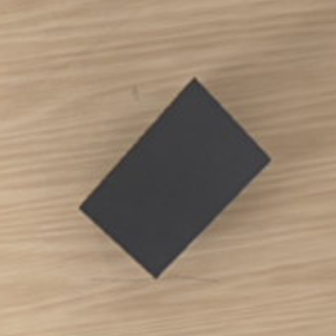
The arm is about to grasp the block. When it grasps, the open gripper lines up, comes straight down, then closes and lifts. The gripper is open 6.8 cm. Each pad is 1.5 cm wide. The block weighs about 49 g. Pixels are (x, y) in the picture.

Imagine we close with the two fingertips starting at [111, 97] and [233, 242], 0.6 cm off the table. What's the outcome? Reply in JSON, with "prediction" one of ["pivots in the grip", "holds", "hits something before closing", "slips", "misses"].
{"prediction": "holds"}
